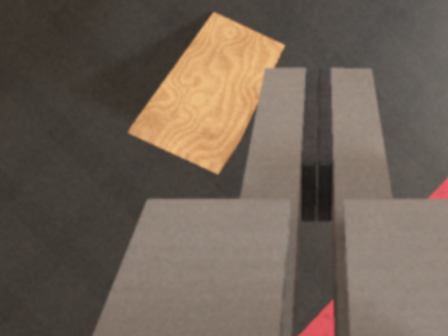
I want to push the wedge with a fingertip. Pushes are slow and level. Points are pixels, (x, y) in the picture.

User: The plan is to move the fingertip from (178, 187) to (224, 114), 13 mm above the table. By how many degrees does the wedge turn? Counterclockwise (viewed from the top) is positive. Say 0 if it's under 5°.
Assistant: 25
